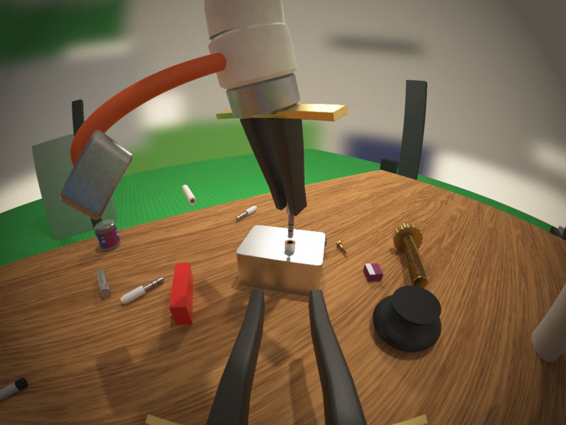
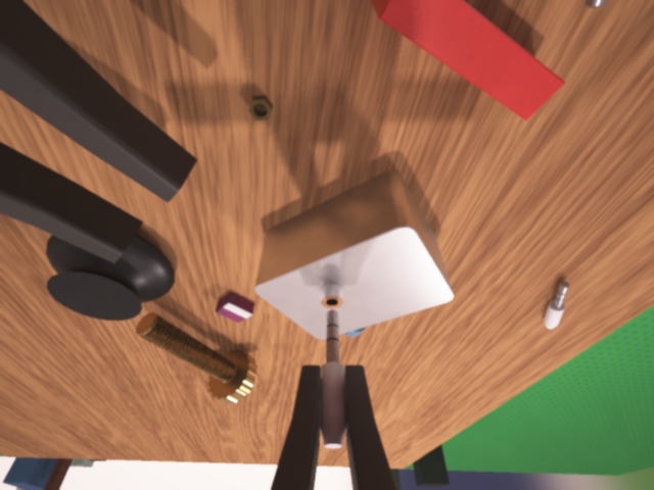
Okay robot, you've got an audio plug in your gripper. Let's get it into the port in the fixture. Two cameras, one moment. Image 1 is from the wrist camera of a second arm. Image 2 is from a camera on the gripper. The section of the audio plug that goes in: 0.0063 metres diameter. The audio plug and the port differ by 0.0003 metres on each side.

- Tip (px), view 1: [290, 237]
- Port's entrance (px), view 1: [290, 242]
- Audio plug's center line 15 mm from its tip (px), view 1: [290, 225]
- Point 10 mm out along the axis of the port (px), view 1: [290, 234]
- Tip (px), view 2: [332, 312]
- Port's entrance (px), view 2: [332, 302]
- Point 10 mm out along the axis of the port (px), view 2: [332, 318]
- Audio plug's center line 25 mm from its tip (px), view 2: [332, 356]
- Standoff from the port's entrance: 6.1 mm
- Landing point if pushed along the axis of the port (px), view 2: [332, 302]
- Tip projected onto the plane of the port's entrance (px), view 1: [290, 242]
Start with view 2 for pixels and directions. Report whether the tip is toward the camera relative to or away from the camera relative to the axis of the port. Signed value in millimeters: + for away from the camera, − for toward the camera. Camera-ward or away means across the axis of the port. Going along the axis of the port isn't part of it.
+0.1
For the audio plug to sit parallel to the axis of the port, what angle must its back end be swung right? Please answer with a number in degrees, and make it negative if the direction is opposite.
0
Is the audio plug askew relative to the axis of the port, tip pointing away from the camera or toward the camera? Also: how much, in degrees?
0 degrees
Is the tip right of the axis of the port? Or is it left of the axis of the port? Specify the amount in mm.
0.1 mm right
